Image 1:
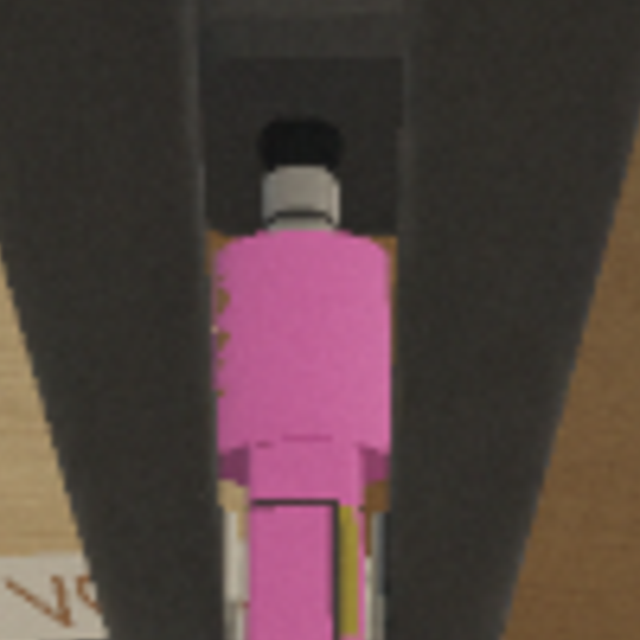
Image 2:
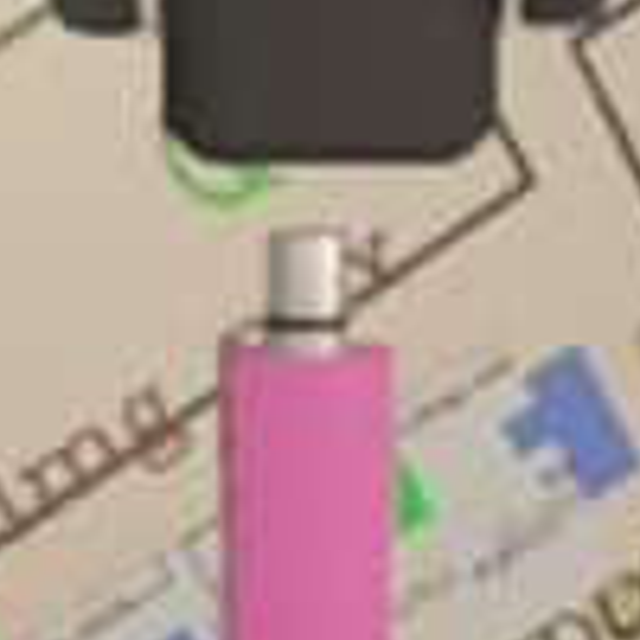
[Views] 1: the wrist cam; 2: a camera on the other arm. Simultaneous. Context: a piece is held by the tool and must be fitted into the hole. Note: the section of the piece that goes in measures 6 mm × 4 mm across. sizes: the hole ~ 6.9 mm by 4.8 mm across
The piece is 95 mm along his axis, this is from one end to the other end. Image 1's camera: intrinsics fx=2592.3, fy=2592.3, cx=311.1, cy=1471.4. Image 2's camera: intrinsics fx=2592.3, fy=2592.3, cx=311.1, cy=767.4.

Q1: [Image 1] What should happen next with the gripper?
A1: It's lined up and straight, so guide it straight in.
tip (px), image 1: (300, 190)
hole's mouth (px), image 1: (299, 147)
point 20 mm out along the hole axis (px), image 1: (301, 306)
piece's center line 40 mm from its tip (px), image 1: (304, 534)
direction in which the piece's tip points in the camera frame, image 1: [-0.01, -0.85, 0.52]
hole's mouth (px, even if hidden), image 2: (307, 144)
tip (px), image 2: (307, 232)
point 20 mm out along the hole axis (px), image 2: (306, 416)
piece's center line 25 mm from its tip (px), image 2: (305, 561)
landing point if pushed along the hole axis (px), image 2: (307, 145)
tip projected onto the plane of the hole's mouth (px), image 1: (299, 143)
